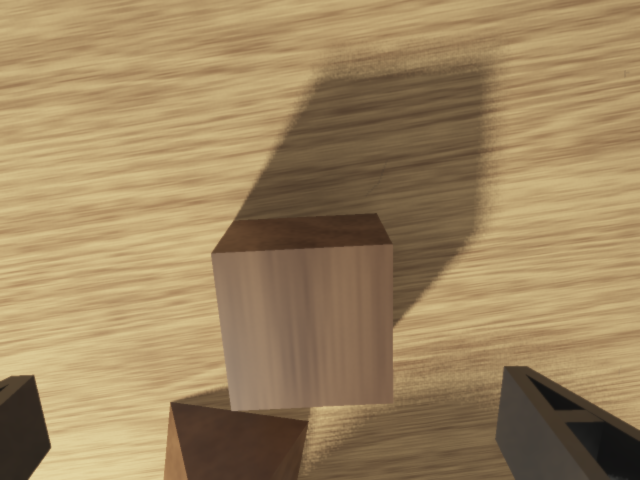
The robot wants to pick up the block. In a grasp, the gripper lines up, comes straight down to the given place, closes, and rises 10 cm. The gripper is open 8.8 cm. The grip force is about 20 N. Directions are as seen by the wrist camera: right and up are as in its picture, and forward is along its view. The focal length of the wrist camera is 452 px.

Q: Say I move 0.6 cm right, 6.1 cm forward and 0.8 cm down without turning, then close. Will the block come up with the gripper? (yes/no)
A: yes
